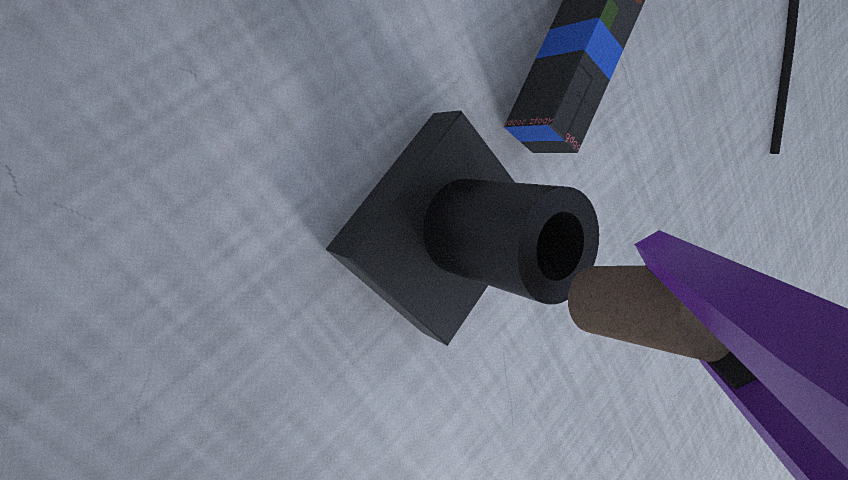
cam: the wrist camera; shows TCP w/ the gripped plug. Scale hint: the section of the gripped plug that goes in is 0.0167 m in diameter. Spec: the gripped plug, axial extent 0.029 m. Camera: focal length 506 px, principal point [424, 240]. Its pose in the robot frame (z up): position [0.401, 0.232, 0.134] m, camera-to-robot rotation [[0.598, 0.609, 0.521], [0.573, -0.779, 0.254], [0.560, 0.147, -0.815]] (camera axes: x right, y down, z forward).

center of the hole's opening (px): [561, 246]
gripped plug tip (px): [593, 299]
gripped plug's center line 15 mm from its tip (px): [647, 305]
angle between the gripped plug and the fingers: 32.7 degrees
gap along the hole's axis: 8.3 mm
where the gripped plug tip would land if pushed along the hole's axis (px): [565, 291]
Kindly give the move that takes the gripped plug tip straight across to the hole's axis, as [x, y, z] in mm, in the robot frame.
[-9.7, 6.7, 0.0]
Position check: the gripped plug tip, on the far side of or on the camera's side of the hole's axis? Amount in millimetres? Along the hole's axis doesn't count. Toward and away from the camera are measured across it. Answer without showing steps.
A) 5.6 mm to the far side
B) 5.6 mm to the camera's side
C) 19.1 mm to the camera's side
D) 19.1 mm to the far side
A
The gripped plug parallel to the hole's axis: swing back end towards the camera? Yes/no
no
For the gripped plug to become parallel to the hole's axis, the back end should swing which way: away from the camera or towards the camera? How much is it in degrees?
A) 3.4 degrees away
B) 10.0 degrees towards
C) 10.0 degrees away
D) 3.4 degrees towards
C
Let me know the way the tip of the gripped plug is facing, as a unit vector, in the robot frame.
[0.22, -0.04, -0.98]
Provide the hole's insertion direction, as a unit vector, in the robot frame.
[0.00, 0.00, -1.00]
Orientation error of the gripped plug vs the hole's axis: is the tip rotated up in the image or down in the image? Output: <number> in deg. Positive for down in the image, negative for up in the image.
7.8
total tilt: 12.7 degrees
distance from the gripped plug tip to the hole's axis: 11.8 mm
